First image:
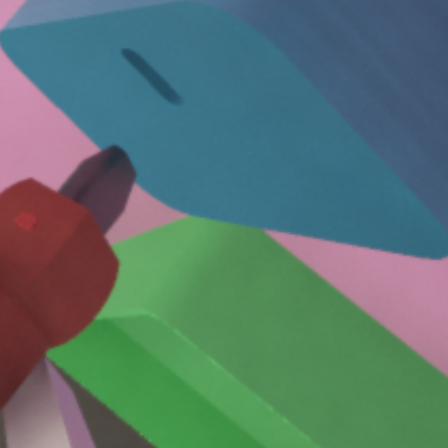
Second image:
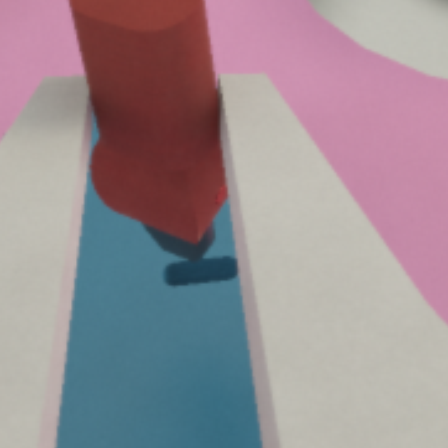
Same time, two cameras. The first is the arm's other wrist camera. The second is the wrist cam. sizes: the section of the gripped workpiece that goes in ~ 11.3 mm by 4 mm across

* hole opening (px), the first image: [152, 77]
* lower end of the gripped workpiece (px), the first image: [124, 160]
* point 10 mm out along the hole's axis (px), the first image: [109, 132]
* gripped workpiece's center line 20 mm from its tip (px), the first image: [27, 279]
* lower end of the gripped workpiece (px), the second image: [181, 249]
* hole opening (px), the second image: [201, 271]
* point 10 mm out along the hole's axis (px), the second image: [191, 227]
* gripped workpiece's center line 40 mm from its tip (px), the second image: [143, 40]
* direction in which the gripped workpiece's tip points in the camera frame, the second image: [0.11, 0.80, 0.59]
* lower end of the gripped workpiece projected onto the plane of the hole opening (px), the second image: [194, 309]
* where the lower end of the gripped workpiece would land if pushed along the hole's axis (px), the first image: [186, 82]

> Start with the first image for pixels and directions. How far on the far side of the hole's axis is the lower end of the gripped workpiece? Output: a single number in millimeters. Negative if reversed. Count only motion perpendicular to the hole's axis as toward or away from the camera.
-5.8

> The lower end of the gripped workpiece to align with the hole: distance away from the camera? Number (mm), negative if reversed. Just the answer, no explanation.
5.8

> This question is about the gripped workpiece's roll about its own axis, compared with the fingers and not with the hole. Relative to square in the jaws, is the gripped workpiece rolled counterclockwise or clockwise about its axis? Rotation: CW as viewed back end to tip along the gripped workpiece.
clockwise

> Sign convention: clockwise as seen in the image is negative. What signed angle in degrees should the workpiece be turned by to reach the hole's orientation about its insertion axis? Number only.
32

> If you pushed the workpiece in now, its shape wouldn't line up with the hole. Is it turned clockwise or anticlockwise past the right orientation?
It's turned clockwise past it.

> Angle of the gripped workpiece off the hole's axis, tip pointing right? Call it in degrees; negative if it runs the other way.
1

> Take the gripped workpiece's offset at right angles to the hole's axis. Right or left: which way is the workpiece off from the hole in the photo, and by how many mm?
Right, 3.8 mm

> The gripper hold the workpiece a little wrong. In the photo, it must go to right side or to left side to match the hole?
Left side

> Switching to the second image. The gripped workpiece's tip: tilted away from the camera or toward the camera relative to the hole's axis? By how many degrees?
away, 1°
